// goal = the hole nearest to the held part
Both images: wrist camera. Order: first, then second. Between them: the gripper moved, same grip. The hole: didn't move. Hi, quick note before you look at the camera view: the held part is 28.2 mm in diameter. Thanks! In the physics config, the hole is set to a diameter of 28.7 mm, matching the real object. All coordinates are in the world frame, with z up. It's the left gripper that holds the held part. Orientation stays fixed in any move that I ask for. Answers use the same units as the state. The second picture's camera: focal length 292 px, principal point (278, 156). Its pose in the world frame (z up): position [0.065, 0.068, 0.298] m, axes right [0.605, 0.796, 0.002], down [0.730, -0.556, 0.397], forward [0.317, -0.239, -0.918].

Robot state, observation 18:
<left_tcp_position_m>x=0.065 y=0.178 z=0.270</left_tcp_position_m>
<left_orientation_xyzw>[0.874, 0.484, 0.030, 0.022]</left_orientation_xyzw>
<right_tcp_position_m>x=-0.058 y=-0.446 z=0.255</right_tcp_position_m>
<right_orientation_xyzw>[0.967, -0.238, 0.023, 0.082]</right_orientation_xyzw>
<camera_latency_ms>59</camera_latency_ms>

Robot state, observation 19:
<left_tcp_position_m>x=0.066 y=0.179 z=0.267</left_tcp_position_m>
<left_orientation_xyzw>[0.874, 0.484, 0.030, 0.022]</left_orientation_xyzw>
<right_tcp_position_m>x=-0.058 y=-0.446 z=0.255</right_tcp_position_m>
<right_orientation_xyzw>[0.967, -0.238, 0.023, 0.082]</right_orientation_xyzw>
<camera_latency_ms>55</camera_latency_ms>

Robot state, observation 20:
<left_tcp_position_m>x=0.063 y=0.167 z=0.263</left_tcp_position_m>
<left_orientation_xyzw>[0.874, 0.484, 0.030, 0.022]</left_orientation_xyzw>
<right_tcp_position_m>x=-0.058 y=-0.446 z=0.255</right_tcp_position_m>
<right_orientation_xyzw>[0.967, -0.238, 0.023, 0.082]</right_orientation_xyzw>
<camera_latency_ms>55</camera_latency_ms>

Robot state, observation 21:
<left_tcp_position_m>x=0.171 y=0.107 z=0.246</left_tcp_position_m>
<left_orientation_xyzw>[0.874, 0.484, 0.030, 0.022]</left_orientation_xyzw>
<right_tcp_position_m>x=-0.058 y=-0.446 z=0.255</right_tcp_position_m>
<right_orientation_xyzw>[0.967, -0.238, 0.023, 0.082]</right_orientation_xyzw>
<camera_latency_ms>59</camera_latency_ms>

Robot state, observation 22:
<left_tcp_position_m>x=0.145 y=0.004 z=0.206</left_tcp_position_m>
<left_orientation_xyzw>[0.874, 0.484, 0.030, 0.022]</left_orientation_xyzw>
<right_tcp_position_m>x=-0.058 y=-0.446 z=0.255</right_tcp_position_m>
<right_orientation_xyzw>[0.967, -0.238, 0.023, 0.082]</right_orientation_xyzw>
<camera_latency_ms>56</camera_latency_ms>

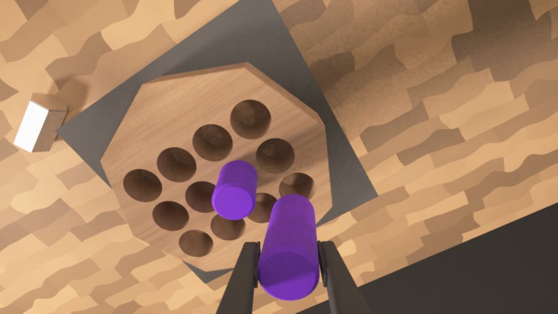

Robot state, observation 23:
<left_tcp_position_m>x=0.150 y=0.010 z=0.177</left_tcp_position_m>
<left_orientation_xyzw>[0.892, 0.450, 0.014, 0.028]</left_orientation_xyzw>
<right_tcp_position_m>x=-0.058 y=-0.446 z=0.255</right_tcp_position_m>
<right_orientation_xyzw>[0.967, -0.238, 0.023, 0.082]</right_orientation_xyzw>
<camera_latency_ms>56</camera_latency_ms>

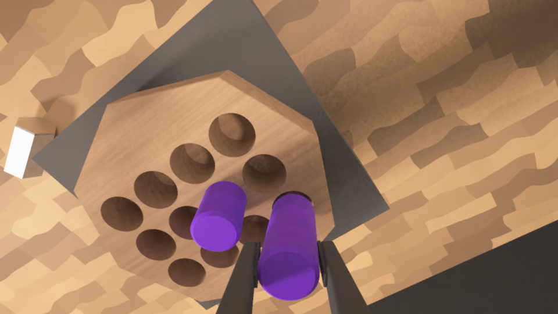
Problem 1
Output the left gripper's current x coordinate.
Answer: 0.150
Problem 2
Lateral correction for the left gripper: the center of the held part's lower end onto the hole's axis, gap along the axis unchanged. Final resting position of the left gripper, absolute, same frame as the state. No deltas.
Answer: x=0.150 y=0.010 z=0.177
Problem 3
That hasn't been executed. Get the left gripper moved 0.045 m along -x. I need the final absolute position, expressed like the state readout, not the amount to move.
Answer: x=0.105 y=0.010 z=0.177
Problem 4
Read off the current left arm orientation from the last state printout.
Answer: [0.892, 0.450, 0.014, 0.028]
